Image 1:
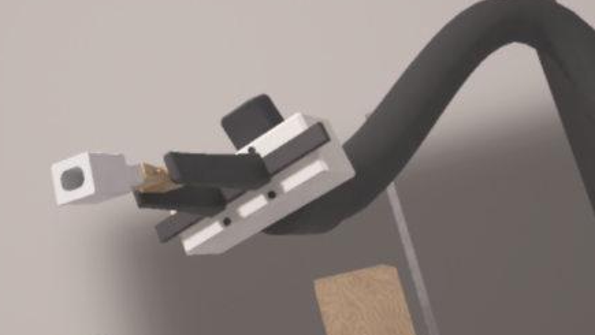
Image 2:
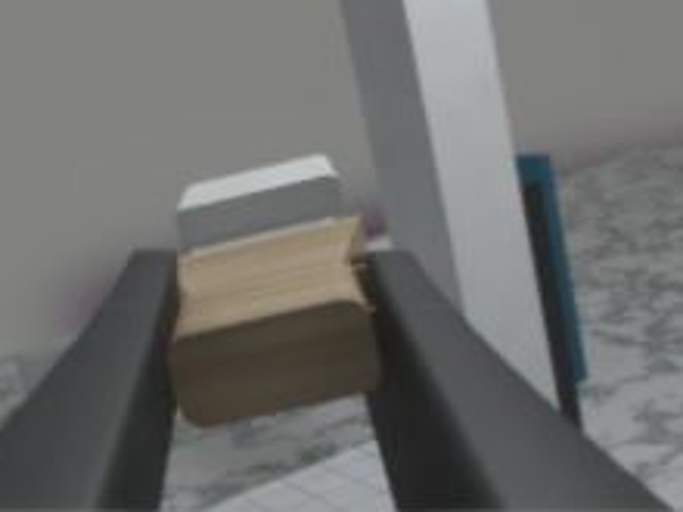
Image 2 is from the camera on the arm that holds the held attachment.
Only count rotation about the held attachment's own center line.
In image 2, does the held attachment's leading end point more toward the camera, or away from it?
Away
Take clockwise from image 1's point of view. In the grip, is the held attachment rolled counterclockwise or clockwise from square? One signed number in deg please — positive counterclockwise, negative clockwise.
-14
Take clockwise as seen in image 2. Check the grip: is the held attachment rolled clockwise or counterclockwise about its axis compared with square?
Counterclockwise
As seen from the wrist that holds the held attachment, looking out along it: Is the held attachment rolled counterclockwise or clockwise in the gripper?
Counterclockwise
